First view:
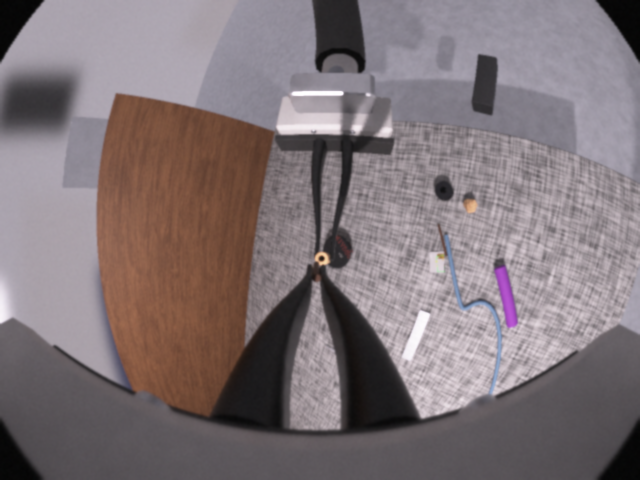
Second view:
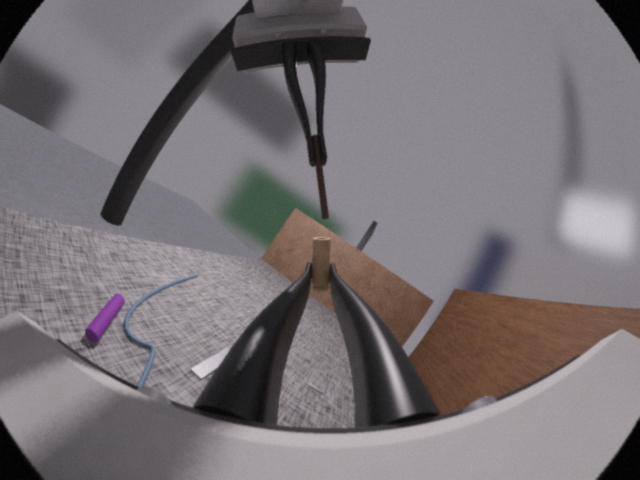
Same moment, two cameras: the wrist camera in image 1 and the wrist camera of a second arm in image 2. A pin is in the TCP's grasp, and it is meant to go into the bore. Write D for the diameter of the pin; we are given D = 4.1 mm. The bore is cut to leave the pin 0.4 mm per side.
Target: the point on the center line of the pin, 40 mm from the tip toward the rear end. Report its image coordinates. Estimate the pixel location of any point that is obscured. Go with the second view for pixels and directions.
(316, 151)

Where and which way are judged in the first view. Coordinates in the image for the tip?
(316, 264)

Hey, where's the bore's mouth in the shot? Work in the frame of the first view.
(321, 258)

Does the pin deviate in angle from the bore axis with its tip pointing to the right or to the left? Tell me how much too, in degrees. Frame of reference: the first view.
left, 8°

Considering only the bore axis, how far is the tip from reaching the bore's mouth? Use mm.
10 mm

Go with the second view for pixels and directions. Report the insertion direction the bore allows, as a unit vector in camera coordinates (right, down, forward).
[-0.02, 0.99, 0.12]

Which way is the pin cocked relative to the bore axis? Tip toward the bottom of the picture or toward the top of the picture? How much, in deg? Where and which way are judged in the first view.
up, 7°

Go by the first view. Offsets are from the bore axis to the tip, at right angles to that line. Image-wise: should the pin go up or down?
Up

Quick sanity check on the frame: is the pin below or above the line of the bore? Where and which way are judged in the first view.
Below

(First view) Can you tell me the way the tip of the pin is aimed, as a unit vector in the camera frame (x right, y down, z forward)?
[-0.01, -0.03, 1.00]

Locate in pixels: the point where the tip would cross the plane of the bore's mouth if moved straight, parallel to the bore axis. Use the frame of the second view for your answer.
(325, 237)

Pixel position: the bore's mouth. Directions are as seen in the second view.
(321, 238)

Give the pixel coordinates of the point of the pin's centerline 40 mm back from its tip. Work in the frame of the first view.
(316, 274)

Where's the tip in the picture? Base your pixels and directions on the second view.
(325, 219)

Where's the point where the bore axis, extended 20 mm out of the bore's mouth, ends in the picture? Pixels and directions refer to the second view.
(322, 201)

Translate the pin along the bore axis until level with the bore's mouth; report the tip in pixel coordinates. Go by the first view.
(318, 263)

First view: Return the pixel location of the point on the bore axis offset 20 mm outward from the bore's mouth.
(318, 258)
